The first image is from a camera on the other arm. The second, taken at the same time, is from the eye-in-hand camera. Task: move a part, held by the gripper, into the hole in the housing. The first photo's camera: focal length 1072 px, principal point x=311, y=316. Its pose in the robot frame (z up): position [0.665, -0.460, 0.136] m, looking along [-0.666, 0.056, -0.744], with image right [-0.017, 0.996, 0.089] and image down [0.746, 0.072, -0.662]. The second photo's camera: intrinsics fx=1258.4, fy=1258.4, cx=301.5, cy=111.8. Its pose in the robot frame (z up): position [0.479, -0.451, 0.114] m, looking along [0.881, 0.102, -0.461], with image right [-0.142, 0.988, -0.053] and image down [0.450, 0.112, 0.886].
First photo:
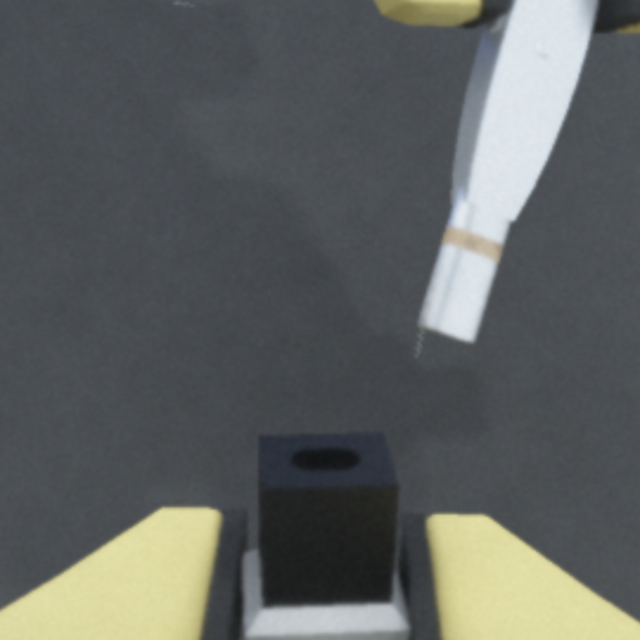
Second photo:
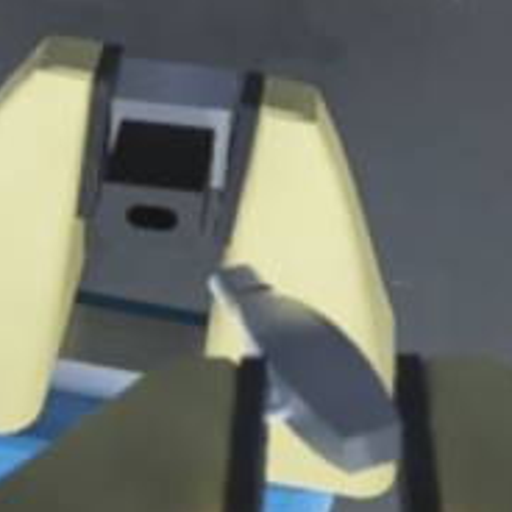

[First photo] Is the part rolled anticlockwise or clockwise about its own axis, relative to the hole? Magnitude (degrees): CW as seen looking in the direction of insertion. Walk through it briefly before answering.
Across its tip, its midline runs from x=418, y=325 to x=471, y=344
Matched to the hole, that would run from x=416, y=325 to x=474, y=344
So it's rolled about 11° anticlockwise
=> 11° anticlockwise
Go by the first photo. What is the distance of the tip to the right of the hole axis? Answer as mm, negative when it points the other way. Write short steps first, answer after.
Tip at x=445, y=335, hole at x=325, y=459
Gap along the axis ≈ 10.5 mm
Pushed straight in, it lands at x=437, y=443
Its miss has a component of 111.2 px to the right
Scale that way ≈ 11.44 px/mm
Offset = 111.2 / 11.44 = 9.7 mm
=> 9.7
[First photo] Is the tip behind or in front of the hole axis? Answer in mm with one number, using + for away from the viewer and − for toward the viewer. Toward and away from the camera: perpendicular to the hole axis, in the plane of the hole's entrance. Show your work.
The first photo: tip at x=445, y=335, hole at x=325, y=459
The second photo: tip at x=233, y=278, hole at x=152, y=218
Let g be the gap along the axis, d the offset away from the first photo's camera, and s the offset to the right in the first photo
s ≈ 9.7 mm
In the first photo it looks 10.8 mm out along the axis: 0.86 g + 0.5 d - 0.03 s = 10.8
In the second photo it looks 4.4 mm out along the axis: 0.68 g - 0.74 d + 0.02 s = 4.4
Solving: g = 10.6 mm, d = 4.0 mm
=> 4.0
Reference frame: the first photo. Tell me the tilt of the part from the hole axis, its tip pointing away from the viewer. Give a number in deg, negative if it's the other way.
-30
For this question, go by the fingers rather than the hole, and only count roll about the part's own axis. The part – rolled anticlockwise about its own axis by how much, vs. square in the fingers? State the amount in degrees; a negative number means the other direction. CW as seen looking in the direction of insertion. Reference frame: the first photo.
8
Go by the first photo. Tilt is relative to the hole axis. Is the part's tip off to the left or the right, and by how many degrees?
The left, 14°
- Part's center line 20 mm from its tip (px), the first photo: x=511, y=116
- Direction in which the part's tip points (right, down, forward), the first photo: [-0.30, 0.95, -0.10]
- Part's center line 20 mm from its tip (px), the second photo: x=290, y=347
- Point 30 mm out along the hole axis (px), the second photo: x=103, y=428
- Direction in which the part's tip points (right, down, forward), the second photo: [-0.31, -0.19, 0.93]
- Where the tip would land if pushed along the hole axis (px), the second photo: x=243, y=212
